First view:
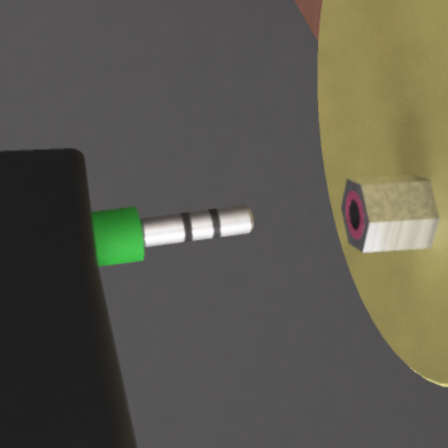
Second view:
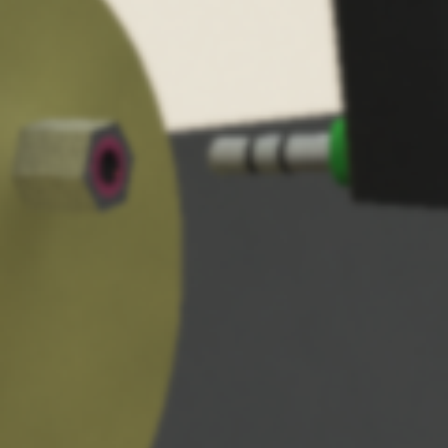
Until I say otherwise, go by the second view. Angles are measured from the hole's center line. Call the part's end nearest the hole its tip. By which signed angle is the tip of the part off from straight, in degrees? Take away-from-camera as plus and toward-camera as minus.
-2°

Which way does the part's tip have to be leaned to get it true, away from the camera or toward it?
Away

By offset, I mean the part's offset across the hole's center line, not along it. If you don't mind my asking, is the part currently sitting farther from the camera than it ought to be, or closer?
closer

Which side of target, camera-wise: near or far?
Near.

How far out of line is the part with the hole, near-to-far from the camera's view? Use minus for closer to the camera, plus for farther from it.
-2.6 mm

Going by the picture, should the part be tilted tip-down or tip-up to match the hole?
tip-up

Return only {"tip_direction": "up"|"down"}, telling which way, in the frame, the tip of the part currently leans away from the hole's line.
{"tip_direction": "down"}

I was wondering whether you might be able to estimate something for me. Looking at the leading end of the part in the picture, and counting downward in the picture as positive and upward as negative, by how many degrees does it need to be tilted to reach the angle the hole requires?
-3°

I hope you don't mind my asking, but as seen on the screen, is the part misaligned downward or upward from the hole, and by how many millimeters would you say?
Upward, 1.3 mm

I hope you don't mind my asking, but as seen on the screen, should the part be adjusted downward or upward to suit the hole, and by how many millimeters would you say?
Downward, 1.3 mm

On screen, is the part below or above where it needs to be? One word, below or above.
above
